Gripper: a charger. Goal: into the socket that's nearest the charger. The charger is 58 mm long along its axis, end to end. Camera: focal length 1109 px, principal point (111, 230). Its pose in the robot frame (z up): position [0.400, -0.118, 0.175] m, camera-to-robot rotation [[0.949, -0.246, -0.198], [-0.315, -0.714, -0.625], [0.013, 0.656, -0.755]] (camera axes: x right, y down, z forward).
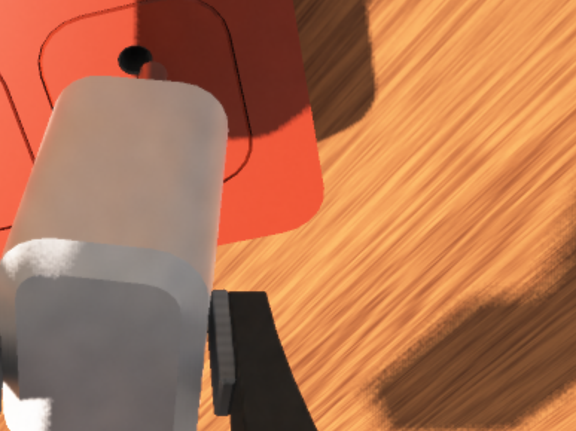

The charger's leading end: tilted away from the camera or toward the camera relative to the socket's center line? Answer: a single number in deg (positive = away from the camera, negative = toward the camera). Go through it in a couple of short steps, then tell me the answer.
Leading end at (151, 123)
50 mm back along its center line: (106, 332)
If it were straight, that would be at (166, 351)
The difference has a component of 18.7 px toward the camera
At about 5.41 px/mm, that's 18.7 / 5.41 = 3.5 mm
Its rear end leans asin(3.5 / 50) = 4° that way, so its leading end points away from the camera
=> 4
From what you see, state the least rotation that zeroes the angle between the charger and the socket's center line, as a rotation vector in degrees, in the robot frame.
[6, 7, 0]
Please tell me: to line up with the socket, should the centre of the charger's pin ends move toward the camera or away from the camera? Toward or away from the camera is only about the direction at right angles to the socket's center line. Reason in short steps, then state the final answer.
Leading end at (151, 123), socket at (148, 107)
Gap along the axis ≈ 6.7 mm
Pushed straight in, it lands at (149, 100)
Its miss has a component of 7.0 px toward the camera
Scale that way ≈ 4.96 px/mm
Offset = 7.0 / 4.96 = 1.4 mm
=> Away
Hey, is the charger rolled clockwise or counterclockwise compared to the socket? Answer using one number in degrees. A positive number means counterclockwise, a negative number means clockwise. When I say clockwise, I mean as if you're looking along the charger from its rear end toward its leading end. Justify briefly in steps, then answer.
Across its leading end, its midline runs from (138, 122) to (164, 124)
Matched to the socket, that would run from (139, 125) to (164, 121)
So it's rolled about 15° clockwise
=> -15
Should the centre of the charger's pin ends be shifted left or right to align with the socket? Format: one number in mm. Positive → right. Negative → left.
-0.3
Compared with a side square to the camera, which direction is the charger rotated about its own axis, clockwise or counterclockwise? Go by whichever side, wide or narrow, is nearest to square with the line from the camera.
Counterclockwise
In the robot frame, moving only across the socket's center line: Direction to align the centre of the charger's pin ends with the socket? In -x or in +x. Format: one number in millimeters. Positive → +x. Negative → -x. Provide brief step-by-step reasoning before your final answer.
Move right ≈ -0.3 mm, along [0.97, -0.24, 0.00]
Move away from the camera ≈ 1.4 mm, along [-0.24, -0.97, 0.00]
x: -0.3 × 0.97 + 1.4 × -0.24 = -0.6 mm
=> -0.6
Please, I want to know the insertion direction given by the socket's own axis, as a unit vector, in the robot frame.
[0.00, 0.00, -1.00]
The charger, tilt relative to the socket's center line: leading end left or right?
Right
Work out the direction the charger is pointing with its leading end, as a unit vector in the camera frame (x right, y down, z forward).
[0.14, -0.60, 0.78]
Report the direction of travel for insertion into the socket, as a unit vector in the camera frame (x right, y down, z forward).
[-0.01, -0.66, 0.75]
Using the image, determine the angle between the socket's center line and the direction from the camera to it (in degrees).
35
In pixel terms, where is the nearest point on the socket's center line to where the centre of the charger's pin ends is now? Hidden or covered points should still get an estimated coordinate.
(150, 130)
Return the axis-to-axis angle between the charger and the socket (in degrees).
9
